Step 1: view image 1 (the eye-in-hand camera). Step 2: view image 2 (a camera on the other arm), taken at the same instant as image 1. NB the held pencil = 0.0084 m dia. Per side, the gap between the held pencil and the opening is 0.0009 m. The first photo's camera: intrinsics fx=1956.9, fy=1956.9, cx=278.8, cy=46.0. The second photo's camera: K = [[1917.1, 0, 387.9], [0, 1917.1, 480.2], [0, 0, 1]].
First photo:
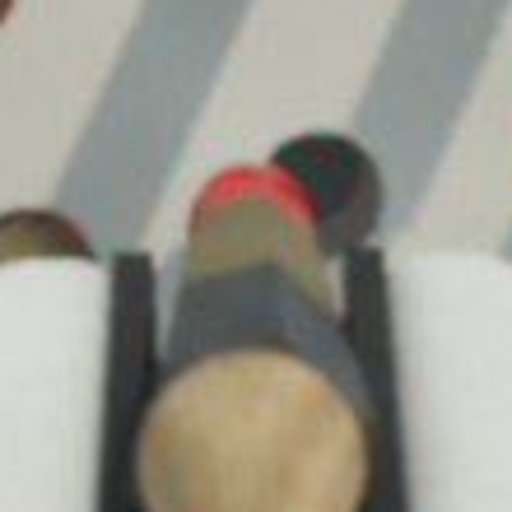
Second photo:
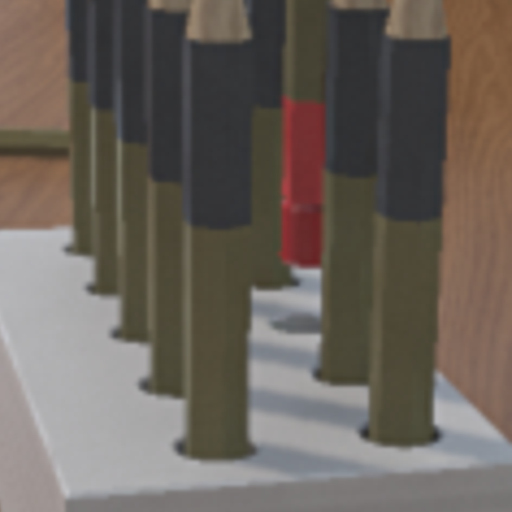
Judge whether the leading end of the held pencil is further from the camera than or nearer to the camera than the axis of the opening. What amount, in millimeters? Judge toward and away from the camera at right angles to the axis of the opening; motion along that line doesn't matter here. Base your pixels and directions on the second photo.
Nearer, 5.7 mm

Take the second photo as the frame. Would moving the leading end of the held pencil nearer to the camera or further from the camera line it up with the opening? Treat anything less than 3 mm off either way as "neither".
Further

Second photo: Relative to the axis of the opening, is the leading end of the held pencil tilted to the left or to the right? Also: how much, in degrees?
0°

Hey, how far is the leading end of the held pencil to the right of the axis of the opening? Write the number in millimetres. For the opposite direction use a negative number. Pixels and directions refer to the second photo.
0.5
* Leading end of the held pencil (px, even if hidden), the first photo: (248, 216)
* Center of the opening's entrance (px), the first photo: (320, 196)
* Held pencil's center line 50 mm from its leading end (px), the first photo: (249, 321)
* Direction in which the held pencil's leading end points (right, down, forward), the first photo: [-0.02, -0.01, 1.00]
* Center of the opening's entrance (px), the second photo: (305, 323)
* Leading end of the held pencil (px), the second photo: (309, 263)
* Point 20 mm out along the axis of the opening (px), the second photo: (307, 191)
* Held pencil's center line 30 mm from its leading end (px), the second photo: (314, 52)
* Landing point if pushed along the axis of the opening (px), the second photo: (308, 335)
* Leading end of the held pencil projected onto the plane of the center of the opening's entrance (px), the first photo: (247, 203)
